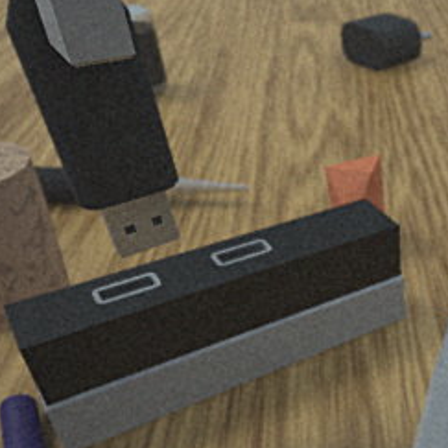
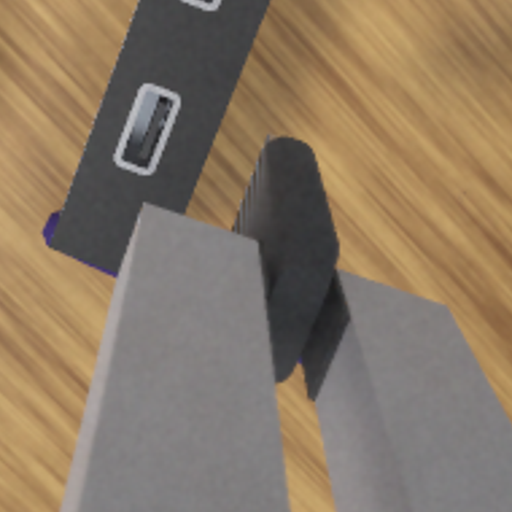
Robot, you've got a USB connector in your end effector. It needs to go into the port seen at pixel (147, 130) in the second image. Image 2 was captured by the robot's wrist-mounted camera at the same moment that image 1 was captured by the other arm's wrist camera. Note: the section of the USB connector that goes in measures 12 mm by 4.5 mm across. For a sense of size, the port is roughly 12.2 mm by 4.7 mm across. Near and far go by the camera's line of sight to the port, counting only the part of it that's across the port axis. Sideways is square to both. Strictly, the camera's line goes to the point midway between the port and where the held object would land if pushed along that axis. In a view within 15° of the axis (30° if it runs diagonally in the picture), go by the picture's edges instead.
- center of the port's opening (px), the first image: (126, 288)
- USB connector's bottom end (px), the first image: (148, 244)
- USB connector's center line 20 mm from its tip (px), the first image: (117, 154)
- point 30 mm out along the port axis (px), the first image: (87, 171)
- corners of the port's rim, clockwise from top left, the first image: (96, 291), (150, 275), (156, 284), (102, 301)
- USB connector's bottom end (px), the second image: (267, 175)
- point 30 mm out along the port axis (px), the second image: (134, 179)
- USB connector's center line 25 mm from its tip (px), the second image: (274, 236)
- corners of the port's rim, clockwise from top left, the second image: (146, 89), (174, 100), (147, 169), (120, 159)
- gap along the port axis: 19.7 mm
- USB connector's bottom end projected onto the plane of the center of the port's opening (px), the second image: (261, 143)
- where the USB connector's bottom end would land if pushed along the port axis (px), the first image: (171, 319)

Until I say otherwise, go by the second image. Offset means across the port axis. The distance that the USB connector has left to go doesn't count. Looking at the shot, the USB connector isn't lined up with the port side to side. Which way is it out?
Right

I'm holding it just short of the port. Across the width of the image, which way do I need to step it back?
To the left.

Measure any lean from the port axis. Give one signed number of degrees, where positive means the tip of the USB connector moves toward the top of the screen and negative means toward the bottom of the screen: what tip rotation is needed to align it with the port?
-2

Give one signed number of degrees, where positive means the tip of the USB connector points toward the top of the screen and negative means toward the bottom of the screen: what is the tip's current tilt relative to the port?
2

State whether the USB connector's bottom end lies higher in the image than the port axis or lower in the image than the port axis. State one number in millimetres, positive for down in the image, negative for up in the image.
+2.1

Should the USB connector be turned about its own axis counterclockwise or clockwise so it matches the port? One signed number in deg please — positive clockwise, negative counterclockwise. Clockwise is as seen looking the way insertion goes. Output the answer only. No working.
+2
